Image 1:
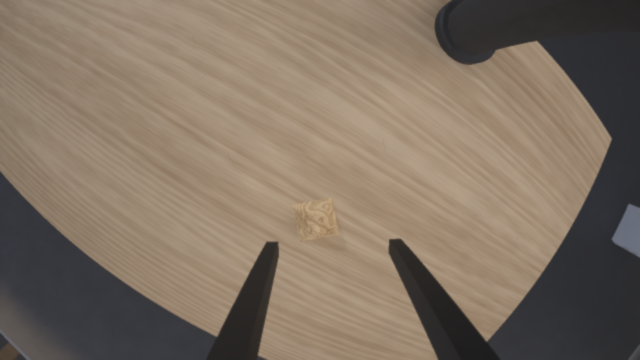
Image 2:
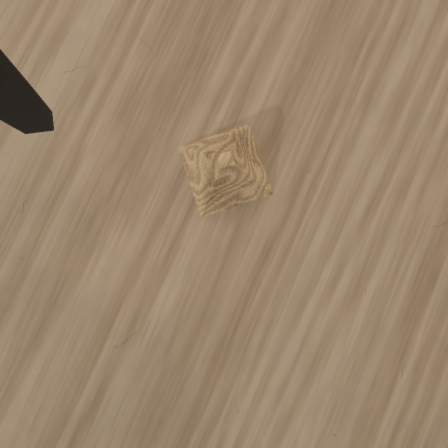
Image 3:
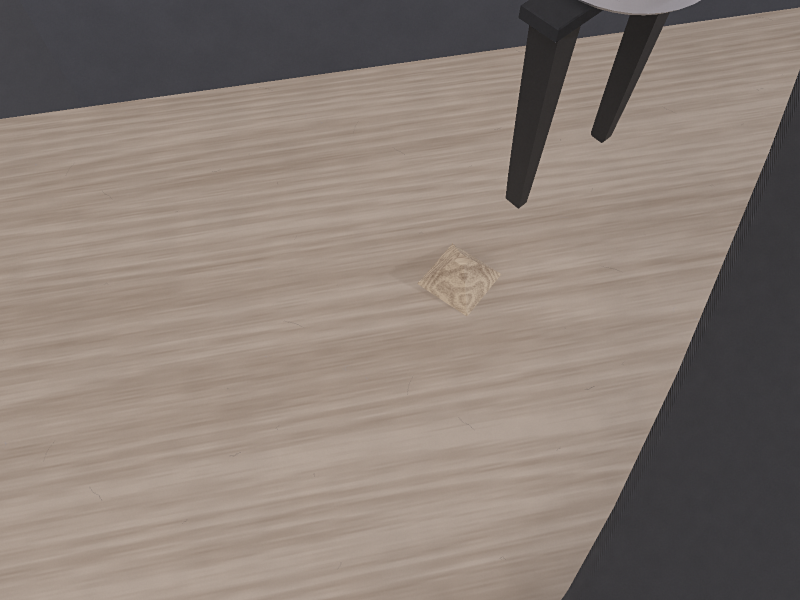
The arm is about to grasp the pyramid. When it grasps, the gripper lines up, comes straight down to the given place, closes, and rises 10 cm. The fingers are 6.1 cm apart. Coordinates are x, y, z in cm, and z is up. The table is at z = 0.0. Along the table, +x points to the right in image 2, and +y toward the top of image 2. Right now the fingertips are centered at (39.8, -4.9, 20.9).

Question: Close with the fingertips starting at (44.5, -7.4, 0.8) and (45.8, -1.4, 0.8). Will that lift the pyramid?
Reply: No
